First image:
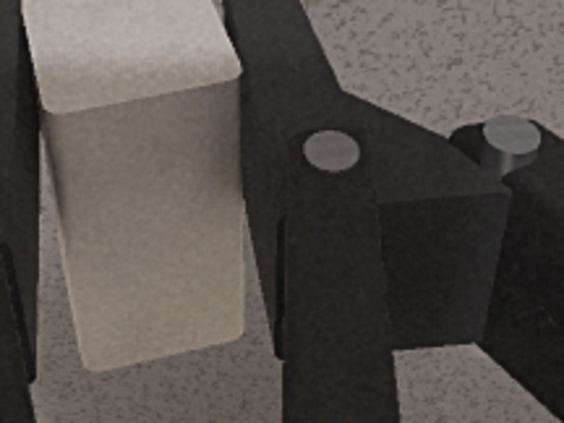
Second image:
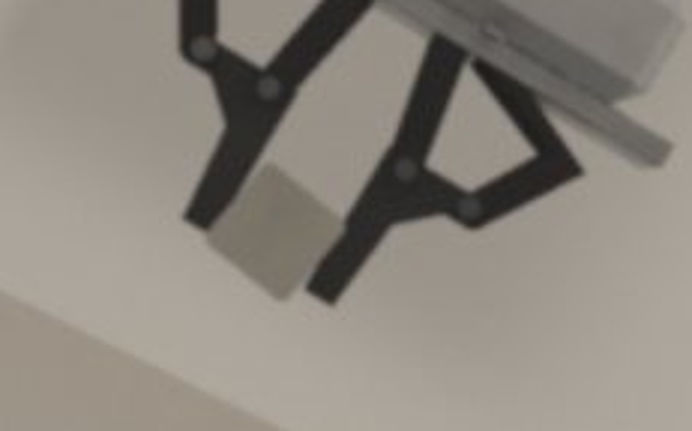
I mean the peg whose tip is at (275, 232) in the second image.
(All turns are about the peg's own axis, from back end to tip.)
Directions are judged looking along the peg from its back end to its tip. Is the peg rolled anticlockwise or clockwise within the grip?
Anticlockwise
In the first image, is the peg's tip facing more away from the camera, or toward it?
Away
